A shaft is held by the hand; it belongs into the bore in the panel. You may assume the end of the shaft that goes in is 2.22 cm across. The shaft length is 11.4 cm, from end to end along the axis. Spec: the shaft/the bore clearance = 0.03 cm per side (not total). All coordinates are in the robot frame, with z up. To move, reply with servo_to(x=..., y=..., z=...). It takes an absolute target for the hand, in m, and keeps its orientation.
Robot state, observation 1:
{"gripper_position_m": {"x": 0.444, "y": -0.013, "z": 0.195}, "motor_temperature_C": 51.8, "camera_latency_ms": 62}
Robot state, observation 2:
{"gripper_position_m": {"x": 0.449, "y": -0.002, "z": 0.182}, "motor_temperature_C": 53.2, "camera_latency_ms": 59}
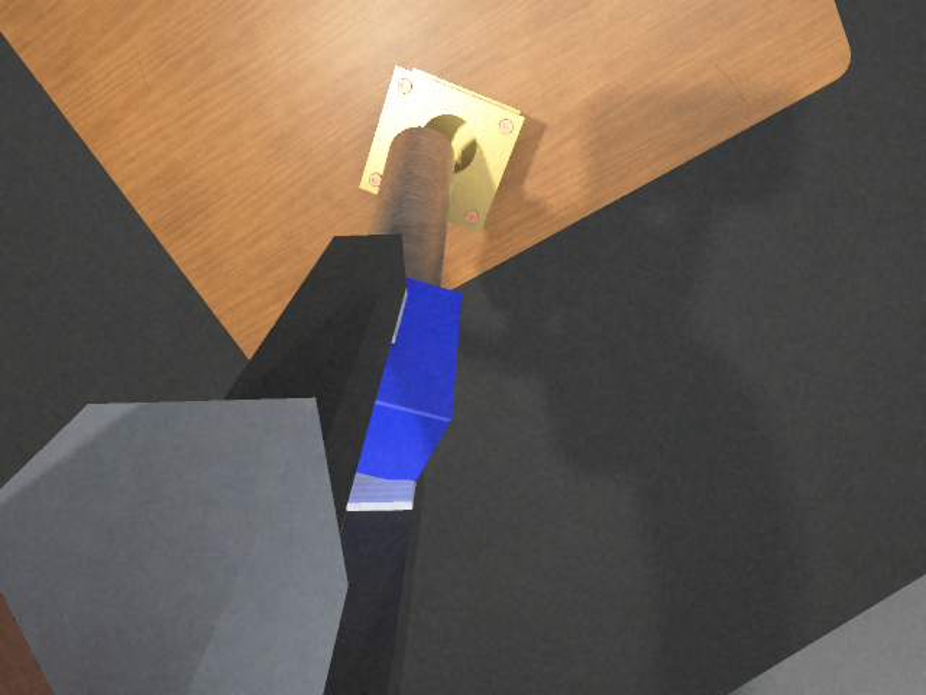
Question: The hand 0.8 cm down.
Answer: servo_to(x=0.449, y=-0.002, z=0.174)
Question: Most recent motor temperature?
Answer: 53.2 C
